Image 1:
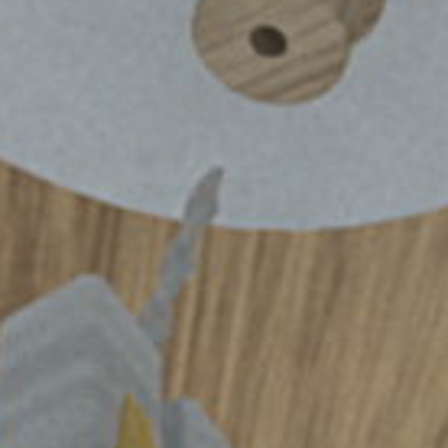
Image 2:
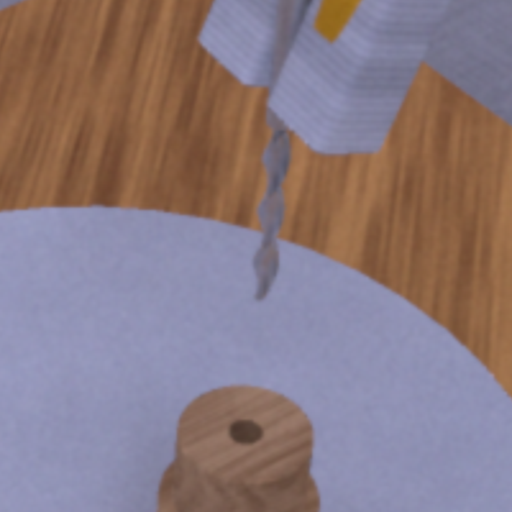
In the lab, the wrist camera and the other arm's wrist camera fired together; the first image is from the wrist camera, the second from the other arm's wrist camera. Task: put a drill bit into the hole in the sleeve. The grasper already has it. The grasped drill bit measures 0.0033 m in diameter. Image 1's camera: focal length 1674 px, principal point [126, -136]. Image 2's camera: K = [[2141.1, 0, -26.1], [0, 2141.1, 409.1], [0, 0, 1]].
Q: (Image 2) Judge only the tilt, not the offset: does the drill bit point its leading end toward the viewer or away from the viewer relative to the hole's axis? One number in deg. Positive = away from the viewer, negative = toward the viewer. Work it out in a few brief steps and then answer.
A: Leading end at [262, 293]
30 mm back along its center line: [282, 101]
If it were straight, that would be at [282, 101]
The difference has a component of 0.1 px toward the viewer
At about 5.31 px/mm, that's 0.1 / 5.31 = 0.0 mm
Its tail end leans asin(0.0 / 30) = 0° that way
Final answer: 0
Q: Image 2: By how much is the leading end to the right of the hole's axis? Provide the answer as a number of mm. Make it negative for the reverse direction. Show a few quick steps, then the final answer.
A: Leading end at [262, 293], hole at [245, 431]
Gap along the axis ≈ 24.7 mm
Pushed straight in, it lands at [248, 429]
Its miss has a component of 2.5 px to the right
Scale that way ≈ 7.54 px/mm
Offset = 2.5 / 7.54 = 0.3 mm
Final answer: 0.3
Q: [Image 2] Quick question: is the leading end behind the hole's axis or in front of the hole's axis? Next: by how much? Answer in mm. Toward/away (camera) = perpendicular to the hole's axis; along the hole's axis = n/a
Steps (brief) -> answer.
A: Image 2: leading end at [262, 293], hole at [245, 431]
Image 1: leading end at [214, 177], hole at [268, 42]
Let g be the gap along the axis, d the offset away from image 2's camera, and s the offset to the right in image 2
s ≈ 0.3 mm
In image 2 it looks 17.5 mm out along the axis: 0.69 g + 0.72 d = 17.5
In image 1 it looks 14.6 mm out along the axis: 0.61 g - 0.77 d - 0.17 s = 14.6
Solving: g = 24.8 mm, d = 0.6 mm
Final answer: behind, 0.6 mm
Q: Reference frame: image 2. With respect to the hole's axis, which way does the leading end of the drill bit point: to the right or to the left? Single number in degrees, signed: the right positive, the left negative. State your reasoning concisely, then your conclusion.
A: Leading end at [262, 293]
30 mm back along its center line: [282, 101]
If it were straight, that would be at [282, 101]
The difference has a component of 0.1 px to the right
At about 8.73 px/mm, that's 0.1 / 8.73 = 0.0 mm
Its tail end leans asin(0.0 / 30) = 0° that way
Final answer: 0
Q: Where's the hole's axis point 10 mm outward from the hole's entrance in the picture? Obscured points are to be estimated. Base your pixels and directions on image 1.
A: [246, 94]
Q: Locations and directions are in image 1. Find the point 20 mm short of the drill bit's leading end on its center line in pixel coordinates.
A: [157, 316]
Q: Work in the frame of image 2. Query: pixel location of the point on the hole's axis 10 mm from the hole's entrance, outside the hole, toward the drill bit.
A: [250, 378]
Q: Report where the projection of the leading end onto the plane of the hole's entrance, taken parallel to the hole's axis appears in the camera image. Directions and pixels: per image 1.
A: [271, 39]
